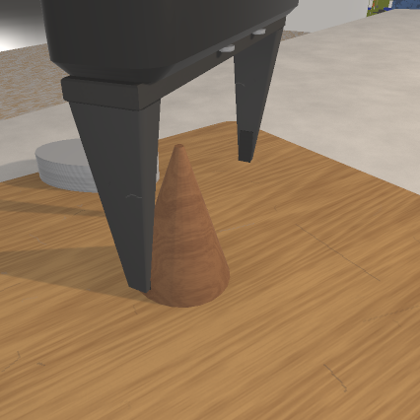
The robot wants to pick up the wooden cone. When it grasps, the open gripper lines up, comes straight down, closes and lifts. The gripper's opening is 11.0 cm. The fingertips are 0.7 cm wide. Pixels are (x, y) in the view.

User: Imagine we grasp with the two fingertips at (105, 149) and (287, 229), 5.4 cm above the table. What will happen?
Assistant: It's held firmly, and lifts cleanly.
